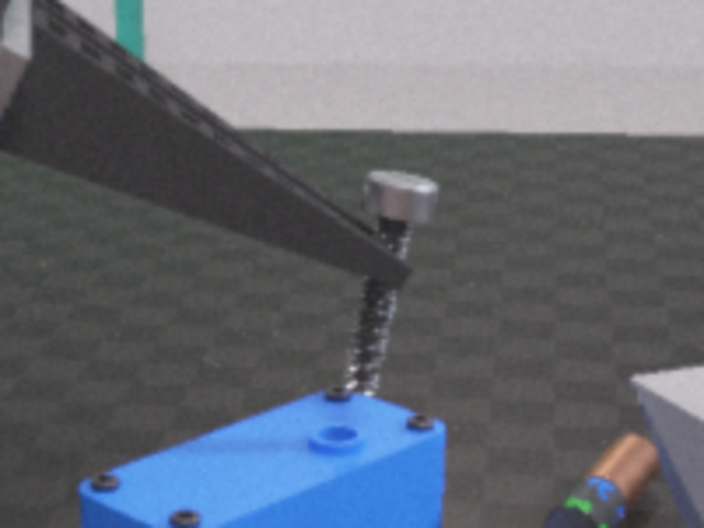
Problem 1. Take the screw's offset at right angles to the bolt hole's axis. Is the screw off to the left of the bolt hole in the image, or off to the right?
It's off to the right.
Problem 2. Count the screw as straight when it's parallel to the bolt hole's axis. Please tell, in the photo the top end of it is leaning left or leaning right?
right
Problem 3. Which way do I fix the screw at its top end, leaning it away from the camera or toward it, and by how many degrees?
Toward the camera, 5°
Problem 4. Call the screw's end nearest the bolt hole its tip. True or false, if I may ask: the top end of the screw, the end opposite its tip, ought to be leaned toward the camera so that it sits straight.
True
